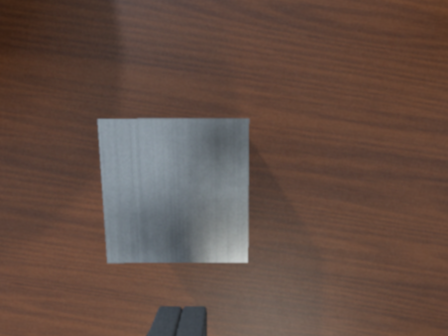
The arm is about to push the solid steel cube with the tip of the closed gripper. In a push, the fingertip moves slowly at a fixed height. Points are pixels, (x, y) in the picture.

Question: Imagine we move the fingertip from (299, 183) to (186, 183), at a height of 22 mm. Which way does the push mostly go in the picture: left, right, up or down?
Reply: left

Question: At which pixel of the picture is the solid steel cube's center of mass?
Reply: (184, 183)

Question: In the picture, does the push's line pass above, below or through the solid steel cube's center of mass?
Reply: Through it

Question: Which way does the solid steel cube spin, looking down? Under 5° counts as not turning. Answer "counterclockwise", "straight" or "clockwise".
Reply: straight
